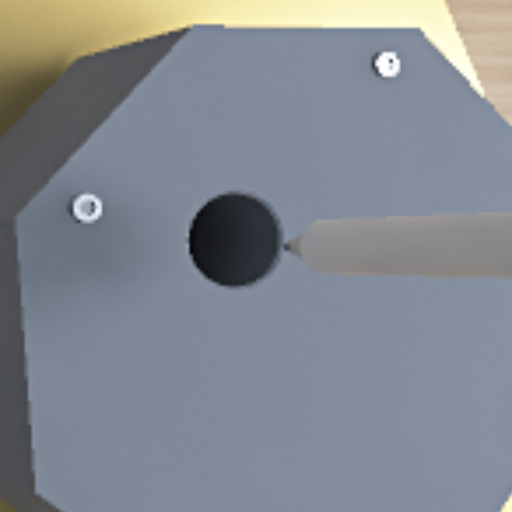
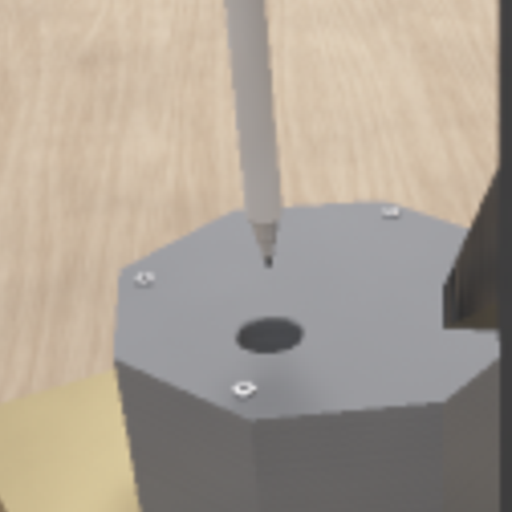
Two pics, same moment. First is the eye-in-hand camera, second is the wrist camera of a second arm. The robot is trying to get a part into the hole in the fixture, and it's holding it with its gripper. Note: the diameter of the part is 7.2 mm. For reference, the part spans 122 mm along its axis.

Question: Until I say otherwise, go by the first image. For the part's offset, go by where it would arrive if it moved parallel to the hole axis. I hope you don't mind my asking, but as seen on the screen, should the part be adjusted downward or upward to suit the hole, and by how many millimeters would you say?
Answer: Upward, 1 mm
